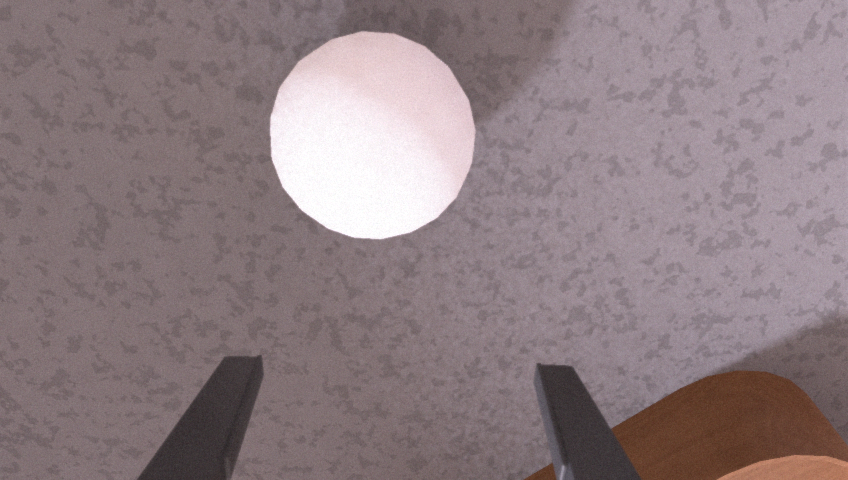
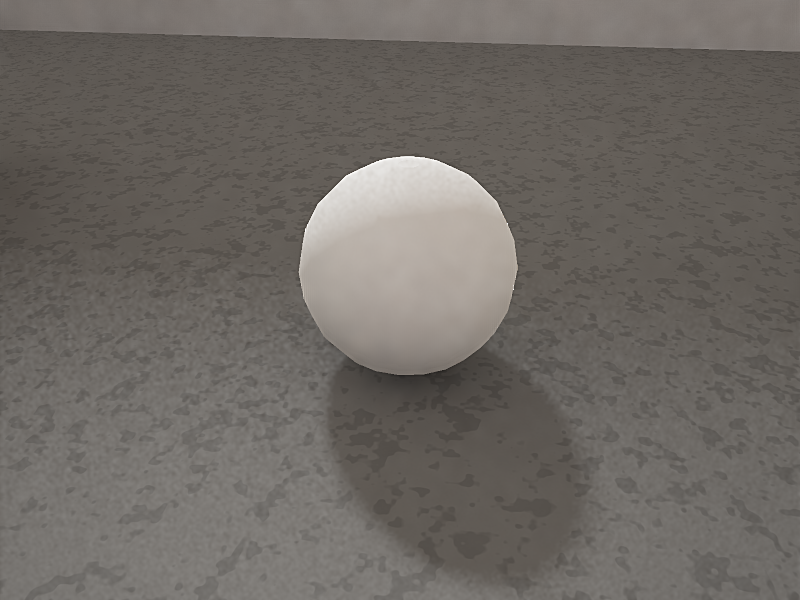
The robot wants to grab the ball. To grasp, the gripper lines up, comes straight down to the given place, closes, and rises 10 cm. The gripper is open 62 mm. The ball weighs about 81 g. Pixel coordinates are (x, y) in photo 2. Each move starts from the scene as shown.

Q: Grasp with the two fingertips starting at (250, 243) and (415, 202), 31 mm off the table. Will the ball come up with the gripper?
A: No

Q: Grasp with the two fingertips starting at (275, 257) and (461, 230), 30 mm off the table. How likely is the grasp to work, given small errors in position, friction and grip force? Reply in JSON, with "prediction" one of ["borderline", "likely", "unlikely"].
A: {"prediction": "borderline"}
